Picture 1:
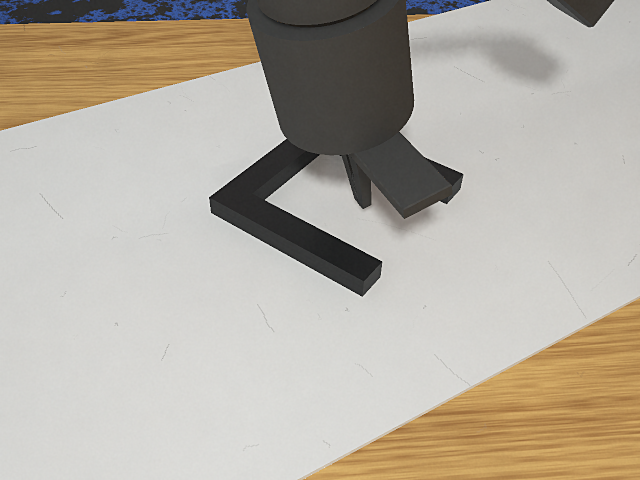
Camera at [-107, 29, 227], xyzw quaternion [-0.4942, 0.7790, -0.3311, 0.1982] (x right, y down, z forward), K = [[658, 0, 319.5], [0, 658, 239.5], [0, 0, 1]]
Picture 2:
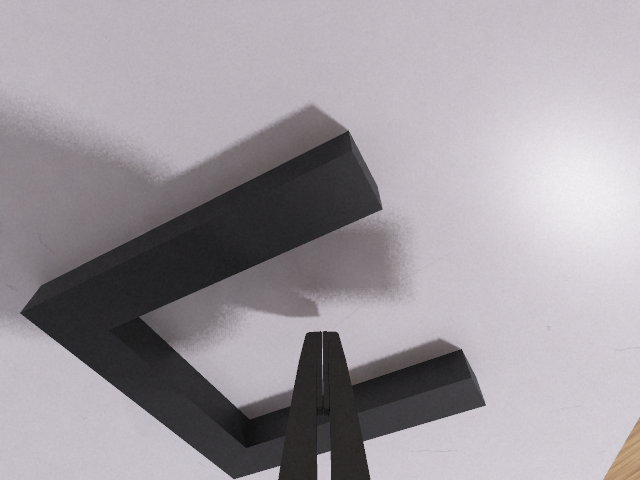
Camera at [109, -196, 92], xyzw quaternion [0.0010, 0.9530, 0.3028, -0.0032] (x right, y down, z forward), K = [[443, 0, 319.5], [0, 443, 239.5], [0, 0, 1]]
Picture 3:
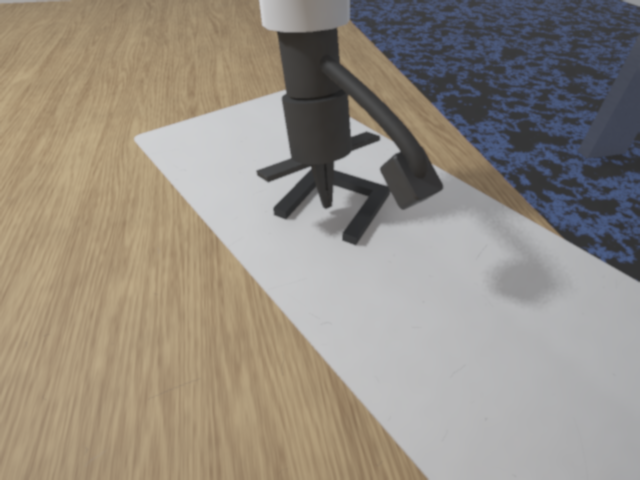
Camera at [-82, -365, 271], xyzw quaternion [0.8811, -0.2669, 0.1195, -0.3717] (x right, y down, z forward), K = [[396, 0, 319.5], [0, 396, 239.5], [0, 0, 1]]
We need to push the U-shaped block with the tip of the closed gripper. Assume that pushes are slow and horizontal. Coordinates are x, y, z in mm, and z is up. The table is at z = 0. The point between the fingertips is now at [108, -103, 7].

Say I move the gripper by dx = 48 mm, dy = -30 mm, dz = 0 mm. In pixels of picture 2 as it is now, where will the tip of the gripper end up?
[119, 249]

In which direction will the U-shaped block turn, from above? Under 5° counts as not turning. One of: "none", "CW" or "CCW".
CCW
